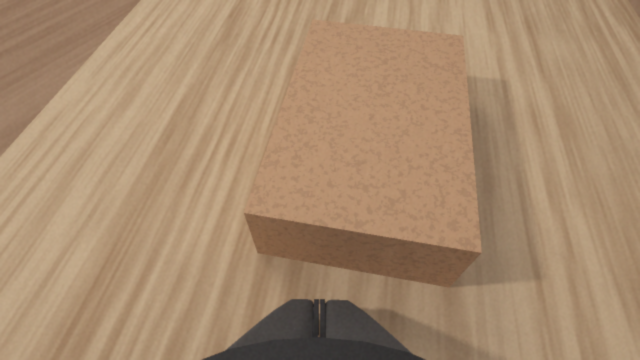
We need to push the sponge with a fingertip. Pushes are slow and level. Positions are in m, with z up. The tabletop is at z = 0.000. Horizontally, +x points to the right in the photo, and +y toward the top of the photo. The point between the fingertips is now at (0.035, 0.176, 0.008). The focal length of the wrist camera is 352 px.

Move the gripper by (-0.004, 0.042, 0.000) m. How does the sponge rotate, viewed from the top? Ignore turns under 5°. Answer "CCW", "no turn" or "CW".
CW

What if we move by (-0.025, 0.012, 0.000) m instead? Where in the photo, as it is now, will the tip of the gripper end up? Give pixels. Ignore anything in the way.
(243, 279)

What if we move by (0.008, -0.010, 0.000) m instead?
(348, 355)
